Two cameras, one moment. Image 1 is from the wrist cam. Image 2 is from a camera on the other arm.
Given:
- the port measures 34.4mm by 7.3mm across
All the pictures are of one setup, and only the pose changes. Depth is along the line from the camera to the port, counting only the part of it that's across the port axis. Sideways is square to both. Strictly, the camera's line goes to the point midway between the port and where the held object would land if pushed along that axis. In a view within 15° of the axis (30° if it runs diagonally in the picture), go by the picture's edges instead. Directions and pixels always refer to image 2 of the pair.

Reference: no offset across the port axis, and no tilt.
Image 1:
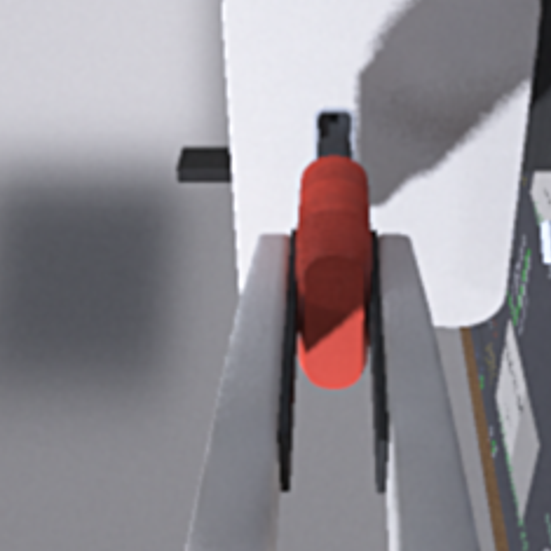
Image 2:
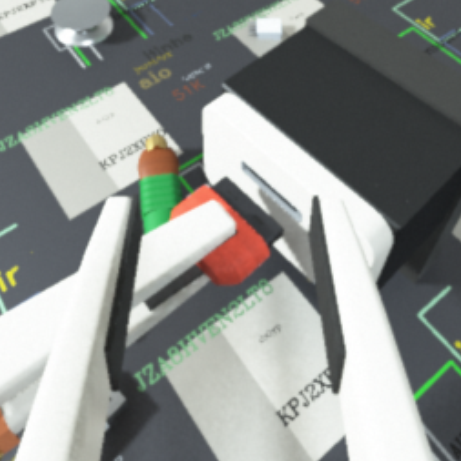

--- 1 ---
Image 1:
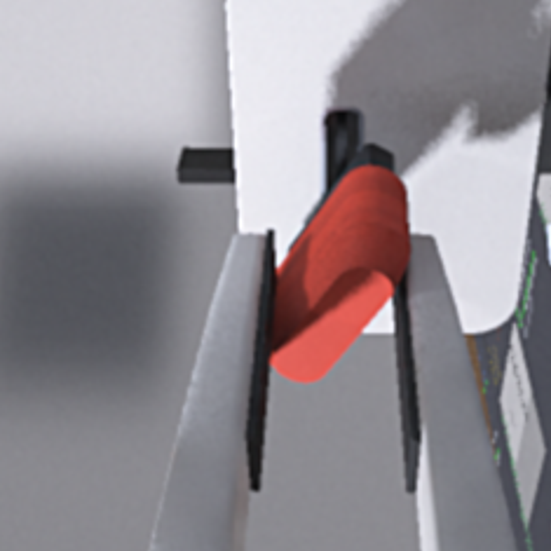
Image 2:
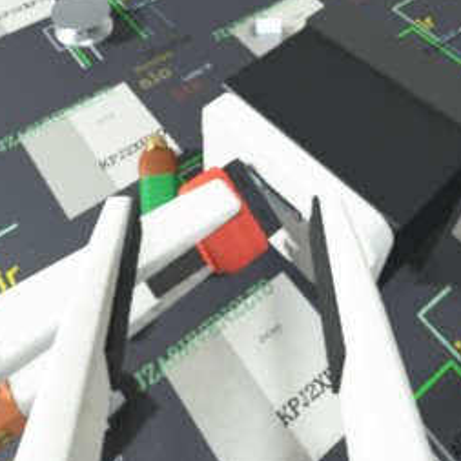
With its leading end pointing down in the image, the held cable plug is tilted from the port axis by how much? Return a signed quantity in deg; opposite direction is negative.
3
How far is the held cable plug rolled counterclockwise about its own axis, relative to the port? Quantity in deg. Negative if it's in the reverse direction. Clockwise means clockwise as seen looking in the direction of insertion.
-30

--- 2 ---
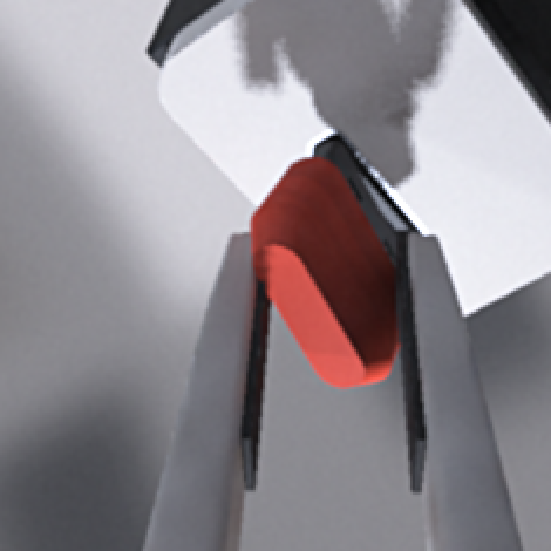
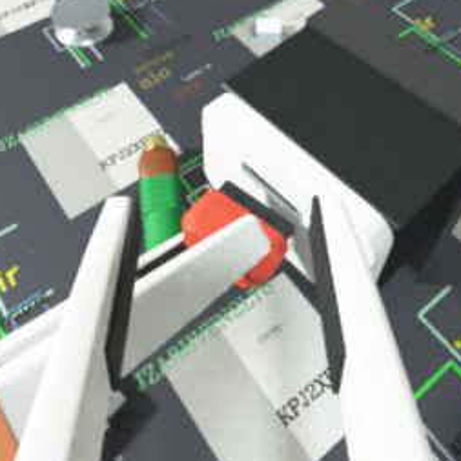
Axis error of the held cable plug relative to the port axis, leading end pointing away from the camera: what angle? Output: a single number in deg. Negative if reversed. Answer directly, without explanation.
19
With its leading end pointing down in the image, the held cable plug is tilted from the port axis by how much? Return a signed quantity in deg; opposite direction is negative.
-8
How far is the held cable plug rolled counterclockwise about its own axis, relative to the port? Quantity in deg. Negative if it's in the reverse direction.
-5

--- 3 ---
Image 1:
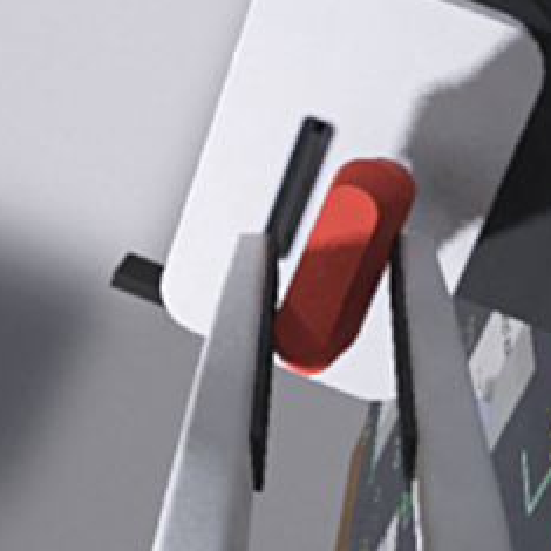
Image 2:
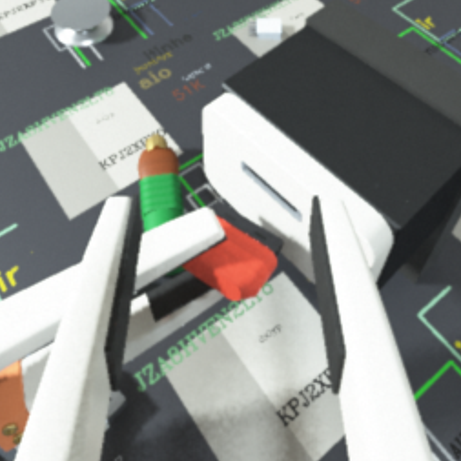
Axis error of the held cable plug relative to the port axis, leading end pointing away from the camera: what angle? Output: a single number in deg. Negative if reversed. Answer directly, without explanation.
19
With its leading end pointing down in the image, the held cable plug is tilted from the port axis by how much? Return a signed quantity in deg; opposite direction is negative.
-8
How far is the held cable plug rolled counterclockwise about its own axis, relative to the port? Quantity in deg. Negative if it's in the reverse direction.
0

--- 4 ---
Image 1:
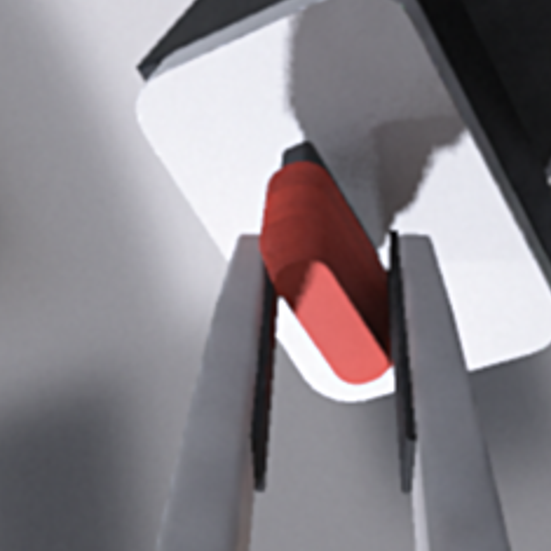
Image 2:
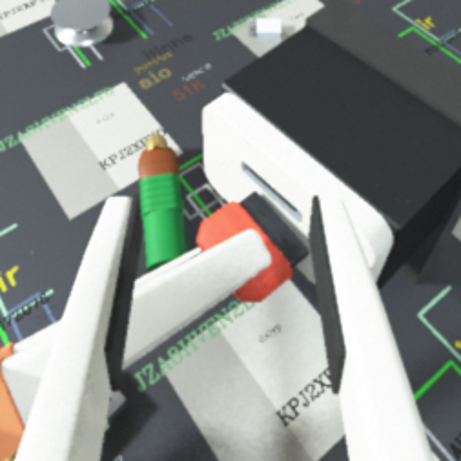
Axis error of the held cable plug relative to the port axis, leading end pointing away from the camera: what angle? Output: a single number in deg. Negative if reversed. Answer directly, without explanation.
-7
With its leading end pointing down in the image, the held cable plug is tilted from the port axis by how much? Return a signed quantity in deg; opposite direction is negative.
3
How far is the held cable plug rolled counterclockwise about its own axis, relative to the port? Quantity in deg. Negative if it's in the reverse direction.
-1

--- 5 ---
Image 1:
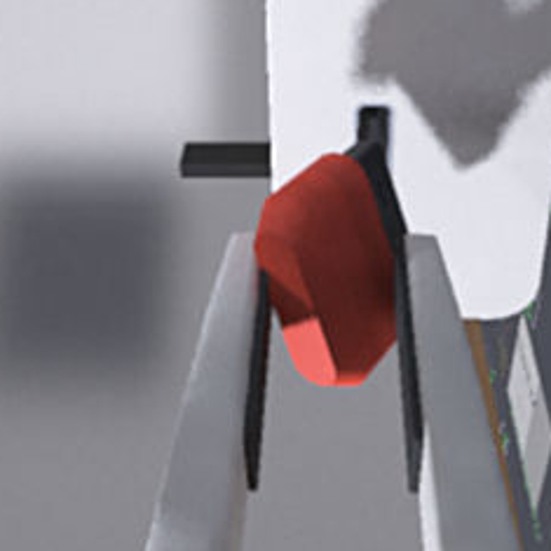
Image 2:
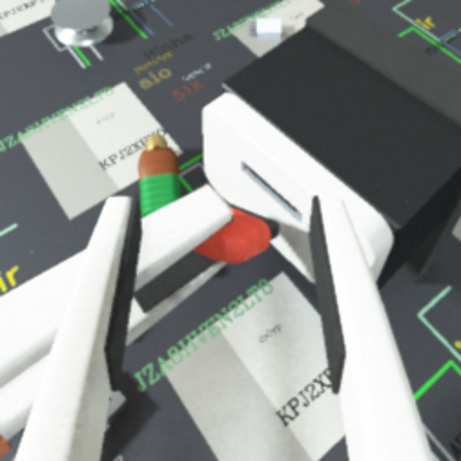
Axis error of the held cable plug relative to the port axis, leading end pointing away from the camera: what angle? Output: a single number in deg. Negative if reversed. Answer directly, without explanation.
33
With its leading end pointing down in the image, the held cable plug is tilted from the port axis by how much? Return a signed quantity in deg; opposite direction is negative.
11
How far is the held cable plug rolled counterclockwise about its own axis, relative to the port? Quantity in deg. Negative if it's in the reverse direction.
22
